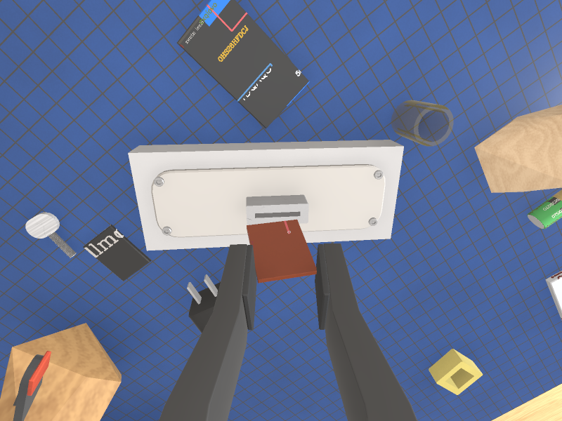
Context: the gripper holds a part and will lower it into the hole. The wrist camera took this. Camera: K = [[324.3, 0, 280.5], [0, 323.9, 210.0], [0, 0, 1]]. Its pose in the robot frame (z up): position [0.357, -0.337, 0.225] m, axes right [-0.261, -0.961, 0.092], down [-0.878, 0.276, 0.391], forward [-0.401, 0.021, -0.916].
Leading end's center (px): [272, 223]
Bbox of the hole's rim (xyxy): [254, 211, 300, 218]
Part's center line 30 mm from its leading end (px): [287, 273]
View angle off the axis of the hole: 24 degrees
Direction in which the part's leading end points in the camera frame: [-0.22, -0.63, 0.75]
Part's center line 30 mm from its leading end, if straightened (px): [277, 257]
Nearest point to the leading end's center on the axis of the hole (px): [281, 234]
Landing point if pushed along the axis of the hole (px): [269, 204]

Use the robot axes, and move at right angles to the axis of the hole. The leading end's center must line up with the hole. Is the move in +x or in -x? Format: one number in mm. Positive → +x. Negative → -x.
-7.0

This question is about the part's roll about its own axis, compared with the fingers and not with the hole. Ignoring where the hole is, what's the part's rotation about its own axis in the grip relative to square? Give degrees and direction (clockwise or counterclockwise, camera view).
3° clockwise

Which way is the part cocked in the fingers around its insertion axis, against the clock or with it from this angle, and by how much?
With the clock, 3°

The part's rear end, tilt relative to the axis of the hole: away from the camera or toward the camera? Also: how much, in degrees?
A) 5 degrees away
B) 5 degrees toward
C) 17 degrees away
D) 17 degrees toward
C

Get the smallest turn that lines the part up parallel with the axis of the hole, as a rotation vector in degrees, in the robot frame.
[-3, 18, 0]

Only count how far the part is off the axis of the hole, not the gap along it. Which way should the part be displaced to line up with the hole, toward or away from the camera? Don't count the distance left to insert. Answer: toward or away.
away

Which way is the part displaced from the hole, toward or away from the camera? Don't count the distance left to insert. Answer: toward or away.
toward

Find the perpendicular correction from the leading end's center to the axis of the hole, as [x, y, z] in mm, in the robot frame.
[-7.0, -2.8, 0.0]
